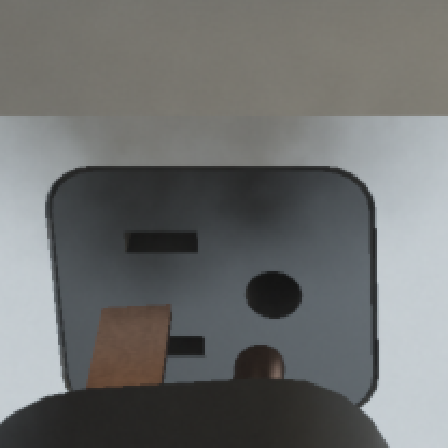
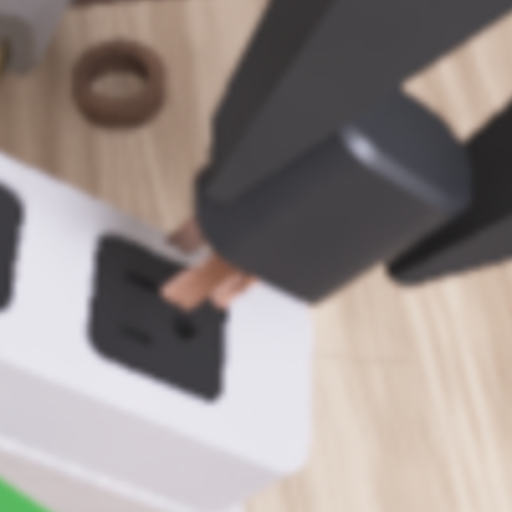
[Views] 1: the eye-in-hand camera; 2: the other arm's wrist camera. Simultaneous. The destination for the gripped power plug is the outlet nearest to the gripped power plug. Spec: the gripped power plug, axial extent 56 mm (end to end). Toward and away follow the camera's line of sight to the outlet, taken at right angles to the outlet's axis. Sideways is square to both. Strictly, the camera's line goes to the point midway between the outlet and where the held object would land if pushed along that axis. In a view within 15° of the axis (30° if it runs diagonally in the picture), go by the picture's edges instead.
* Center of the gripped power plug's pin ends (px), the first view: (196, 367)
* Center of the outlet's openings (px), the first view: (215, 295)
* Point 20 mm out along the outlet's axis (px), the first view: (184, 435)
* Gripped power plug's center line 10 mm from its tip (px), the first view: (189, 434)
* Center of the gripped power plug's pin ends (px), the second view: (195, 284)
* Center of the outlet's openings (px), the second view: (160, 317)
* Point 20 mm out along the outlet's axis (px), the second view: (219, 271)
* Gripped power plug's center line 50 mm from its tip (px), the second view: (384, 148)
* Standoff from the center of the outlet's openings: 12 mm
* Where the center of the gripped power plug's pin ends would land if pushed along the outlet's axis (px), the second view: (160, 312)
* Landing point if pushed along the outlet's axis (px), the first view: (214, 285)

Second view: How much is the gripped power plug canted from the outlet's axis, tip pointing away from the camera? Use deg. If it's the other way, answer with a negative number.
-7

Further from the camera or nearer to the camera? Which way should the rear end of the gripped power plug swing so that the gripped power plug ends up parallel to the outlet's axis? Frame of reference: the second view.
Nearer

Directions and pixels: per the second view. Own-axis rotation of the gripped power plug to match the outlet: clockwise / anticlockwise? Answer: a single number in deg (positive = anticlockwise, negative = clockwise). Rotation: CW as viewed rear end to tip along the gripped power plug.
0

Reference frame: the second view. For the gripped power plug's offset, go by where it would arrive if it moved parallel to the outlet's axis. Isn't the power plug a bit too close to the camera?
No

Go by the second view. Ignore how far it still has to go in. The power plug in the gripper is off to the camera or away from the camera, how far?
Away from the camera, 1 mm.

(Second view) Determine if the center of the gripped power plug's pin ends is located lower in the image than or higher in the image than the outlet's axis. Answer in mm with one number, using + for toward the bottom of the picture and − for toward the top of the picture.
-1

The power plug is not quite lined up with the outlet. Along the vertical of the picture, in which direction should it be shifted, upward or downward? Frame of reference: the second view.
Downward

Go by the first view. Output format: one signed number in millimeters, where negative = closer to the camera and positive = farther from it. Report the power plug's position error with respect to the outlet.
-1

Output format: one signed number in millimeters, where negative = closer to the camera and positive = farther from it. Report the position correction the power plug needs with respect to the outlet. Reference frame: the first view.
1

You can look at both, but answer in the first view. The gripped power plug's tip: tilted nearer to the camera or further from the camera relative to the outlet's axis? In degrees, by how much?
Further, 6°

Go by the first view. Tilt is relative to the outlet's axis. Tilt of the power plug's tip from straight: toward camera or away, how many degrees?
Away, 6°
